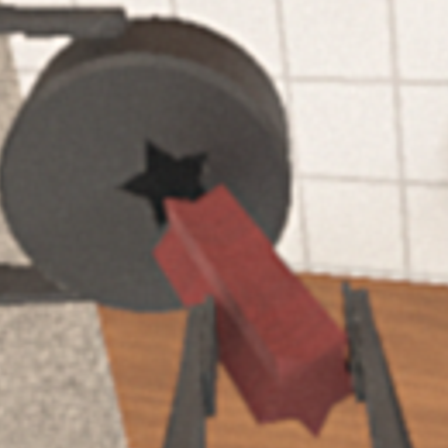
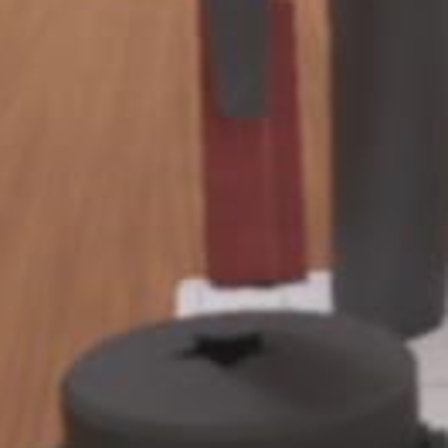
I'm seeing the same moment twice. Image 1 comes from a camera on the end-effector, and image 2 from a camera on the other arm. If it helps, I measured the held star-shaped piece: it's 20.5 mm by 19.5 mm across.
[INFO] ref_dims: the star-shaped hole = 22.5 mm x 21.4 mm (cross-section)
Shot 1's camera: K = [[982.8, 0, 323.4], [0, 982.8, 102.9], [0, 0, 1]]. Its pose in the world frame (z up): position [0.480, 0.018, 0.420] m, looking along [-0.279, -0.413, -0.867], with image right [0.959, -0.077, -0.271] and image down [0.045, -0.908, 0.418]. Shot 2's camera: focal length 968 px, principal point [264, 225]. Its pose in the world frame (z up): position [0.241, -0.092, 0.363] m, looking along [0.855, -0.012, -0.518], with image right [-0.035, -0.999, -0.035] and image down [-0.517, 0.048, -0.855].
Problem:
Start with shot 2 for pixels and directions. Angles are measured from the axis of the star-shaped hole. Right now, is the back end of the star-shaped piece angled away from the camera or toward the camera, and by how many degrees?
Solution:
Away from the camera, 22 degrees
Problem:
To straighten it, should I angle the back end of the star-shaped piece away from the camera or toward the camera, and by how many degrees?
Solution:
Toward the camera, 22 degrees
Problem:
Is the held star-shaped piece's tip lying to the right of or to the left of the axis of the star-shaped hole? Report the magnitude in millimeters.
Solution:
6 mm right
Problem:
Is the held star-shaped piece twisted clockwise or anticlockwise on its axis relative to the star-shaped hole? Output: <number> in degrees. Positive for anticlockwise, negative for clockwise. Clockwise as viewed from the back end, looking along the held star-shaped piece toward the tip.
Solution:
16
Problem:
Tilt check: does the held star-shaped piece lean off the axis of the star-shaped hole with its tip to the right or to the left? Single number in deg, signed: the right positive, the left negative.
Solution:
-2
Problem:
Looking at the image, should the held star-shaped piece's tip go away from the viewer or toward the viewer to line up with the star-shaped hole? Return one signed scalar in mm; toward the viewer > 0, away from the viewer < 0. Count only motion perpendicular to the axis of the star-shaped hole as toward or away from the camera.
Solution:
6
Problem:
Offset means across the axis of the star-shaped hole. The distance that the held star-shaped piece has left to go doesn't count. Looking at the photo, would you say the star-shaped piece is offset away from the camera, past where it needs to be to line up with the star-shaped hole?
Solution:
Yes
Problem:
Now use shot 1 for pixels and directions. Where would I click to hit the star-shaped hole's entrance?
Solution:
[169, 184]
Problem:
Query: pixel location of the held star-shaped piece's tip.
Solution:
[197, 227]
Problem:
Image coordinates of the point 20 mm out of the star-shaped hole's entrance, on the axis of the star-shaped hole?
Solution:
[162, 231]
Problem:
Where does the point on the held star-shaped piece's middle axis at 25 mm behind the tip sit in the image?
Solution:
[239, 285]
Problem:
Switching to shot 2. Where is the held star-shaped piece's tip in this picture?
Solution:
[253, 286]
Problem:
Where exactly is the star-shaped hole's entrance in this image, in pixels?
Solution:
[227, 347]
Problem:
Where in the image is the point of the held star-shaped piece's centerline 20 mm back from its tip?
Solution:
[249, 187]
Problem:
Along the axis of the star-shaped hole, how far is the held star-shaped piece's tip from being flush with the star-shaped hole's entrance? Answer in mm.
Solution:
10 mm
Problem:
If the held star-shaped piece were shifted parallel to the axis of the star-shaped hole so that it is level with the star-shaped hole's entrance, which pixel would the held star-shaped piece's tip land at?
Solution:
[256, 336]
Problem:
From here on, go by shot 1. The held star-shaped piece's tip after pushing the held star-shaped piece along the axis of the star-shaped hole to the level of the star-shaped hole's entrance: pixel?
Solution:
[199, 204]
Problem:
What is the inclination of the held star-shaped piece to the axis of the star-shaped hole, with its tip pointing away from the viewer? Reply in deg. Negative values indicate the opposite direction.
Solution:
5
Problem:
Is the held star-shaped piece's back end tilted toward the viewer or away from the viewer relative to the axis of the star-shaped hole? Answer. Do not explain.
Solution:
Toward
